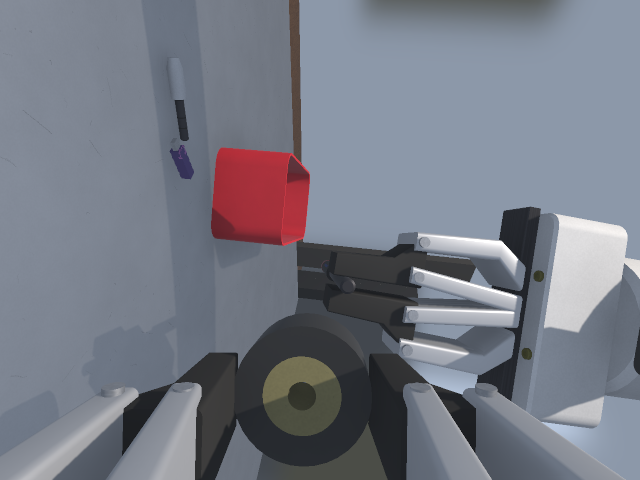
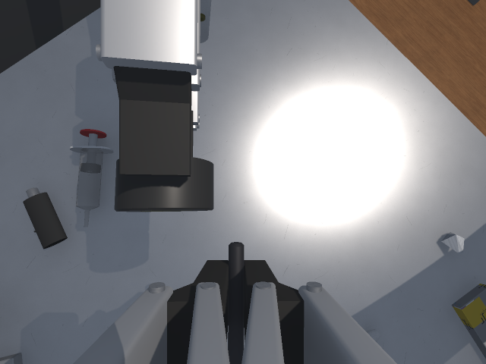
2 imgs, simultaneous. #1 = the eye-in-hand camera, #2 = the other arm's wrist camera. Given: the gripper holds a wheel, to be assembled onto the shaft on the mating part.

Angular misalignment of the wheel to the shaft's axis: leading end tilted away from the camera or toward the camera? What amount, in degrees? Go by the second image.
toward, 5 deg
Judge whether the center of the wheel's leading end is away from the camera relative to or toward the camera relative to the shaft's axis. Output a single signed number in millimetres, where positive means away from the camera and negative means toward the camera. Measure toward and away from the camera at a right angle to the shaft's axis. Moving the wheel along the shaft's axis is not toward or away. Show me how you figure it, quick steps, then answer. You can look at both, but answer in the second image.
Leading end at [166, 210], shaft at [236, 243]
Gap along the axis ≈ 12.2 mm
Pushed straight on, it lands at [166, 238]
Its miss has a component of 6.5 px away from the camera
Scale that way ≈ 0.42 px/mm
Offset = 6.5 / 0.42 = 15.5 mm
Answer: 15.5
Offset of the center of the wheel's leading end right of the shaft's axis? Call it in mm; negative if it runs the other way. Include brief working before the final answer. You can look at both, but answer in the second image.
Leading end at [166, 210], shaft at [236, 243]
Gap along the axis ≈ 12.2 mm
Pushed straight on, it lands at [166, 238]
Its miss has a component of 70.2 px left
Scale that way ≈ 2.38 px/mm
Offset = 70.2 / 2.38 = 29.5 mm
Answer: -29.5
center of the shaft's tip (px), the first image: [348, 286]
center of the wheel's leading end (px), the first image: [307, 371]
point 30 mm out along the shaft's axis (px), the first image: [359, 297]
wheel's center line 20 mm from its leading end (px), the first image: [302, 394]
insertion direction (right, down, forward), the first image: [-0.04, 0.02, 1.00]
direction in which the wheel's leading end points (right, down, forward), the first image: [0.05, 0.01, 1.00]
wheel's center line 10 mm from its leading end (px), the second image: [166, 188]
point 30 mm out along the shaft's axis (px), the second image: [236, 169]
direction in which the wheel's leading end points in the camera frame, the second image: [0.02, 0.99, -0.12]
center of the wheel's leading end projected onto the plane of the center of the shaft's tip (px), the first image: [307, 360]
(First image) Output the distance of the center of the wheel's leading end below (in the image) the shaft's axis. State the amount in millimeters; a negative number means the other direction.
29.1
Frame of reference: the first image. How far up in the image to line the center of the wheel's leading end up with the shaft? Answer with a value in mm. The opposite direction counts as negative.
29.1
